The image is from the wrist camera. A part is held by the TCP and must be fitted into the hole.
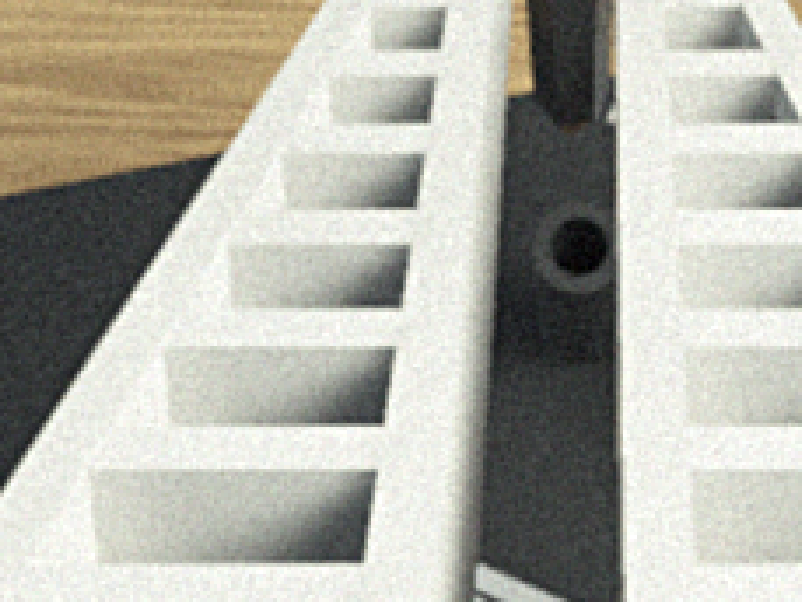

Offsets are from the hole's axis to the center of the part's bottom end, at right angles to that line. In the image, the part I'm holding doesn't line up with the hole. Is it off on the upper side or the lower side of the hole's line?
lower
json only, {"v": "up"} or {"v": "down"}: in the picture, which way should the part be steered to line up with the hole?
{"v": "up"}
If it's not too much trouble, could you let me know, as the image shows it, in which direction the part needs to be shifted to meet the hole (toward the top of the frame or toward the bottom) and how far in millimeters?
Toward the top of the frame, 8 mm
